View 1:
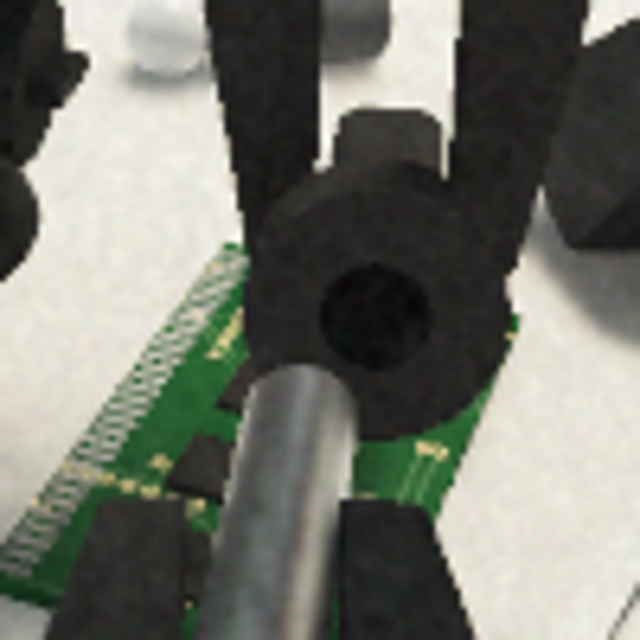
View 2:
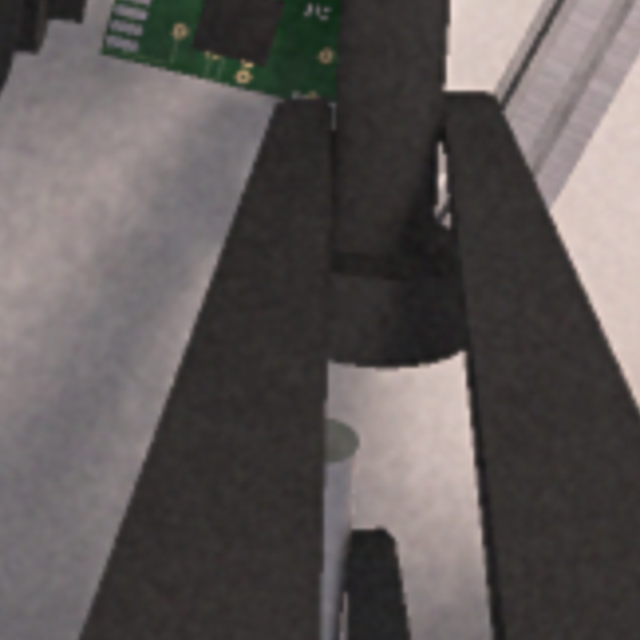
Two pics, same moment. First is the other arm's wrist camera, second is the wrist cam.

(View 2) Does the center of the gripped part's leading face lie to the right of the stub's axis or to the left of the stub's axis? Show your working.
Leading end at (375, 327), stub at (321, 439)
Gap along the axis ≈ 12.7 mm
Pushed straight on, it lands at (363, 447)
Its miss has a component of 41.7 px to the right
Scale that way ≈ 10.27 px/mm
Offset = 41.7 / 10.27 = 4.1 mm
Answer: right

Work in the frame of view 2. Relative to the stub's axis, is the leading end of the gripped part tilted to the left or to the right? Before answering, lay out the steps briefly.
Leading end at (375, 327)
30 mm back along its center line: (394, 15)
If it were straight, that would be at (405, 25)
The difference has a component of 10.6 px to the left
At about 10.81 px/mm, that's 10.6 / 10.81 = 1.0 mm
Its tail end leans asin(1.0 / 30) = 2° that way, so its leading end points to the right
Answer: right

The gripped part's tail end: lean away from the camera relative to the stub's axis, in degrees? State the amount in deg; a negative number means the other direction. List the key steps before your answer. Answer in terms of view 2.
If it were straight, the gripped part would be seen about 60° from end-on
It's seen about 68° from end-on
Its tail end leans 68 - 60 = 8° further from the camera, so its leading end points nearer to the camera
Answer: 8

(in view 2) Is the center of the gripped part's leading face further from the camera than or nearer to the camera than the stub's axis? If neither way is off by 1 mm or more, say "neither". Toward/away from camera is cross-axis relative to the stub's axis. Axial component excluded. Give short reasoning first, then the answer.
View 2: leading end at (375, 327), stub at (321, 439)
View 1: leading end at (375, 317), stub at (301, 415)
Let g be the gap along the axis, d the offset away from view 2's camera, and s the offset to the right in view 2
s ≈ 4.1 mm
In view 2 it looks 10.2 mm out along the axis: 0.83 g + 0.56 d - 0.01 s = 10.2
In view 1 it looks 7.6 mm out along the axis: 0.51 g - 0.84 d + 0.16 s = 7.6
Solving: g = 12.7 mm, d = -0.6 mm
Answer: neither
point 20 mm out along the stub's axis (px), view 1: (326, 277)
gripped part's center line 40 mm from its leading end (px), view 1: (387, 165)
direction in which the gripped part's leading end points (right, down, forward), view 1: [-0.08, 0.28, -0.96]
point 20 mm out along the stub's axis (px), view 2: (339, 250)
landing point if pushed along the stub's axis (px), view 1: (363, 409)

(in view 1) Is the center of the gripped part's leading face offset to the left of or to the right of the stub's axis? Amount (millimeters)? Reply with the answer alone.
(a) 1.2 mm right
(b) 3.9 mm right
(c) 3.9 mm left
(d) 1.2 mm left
b
